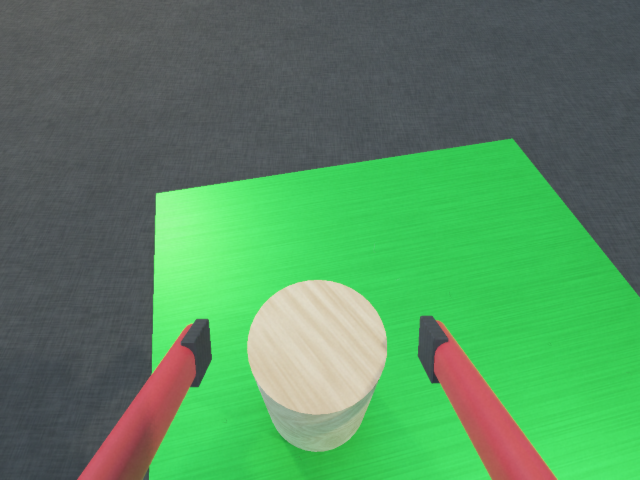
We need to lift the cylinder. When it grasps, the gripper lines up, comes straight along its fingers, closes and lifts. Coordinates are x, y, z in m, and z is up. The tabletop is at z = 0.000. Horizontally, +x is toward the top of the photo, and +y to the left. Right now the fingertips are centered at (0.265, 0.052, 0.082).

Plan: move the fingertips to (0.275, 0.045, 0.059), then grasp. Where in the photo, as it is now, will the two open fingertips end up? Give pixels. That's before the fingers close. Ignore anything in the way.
(242, 337) and (419, 335)

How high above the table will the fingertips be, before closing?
0.059 m

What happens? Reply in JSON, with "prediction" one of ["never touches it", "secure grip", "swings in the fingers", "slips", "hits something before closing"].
{"prediction": "secure grip"}

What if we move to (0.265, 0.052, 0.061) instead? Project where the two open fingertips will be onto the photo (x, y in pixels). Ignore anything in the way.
(222, 359) and (407, 356)

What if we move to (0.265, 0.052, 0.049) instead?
(227, 368) and (402, 366)

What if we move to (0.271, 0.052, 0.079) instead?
(215, 327) and (414, 325)
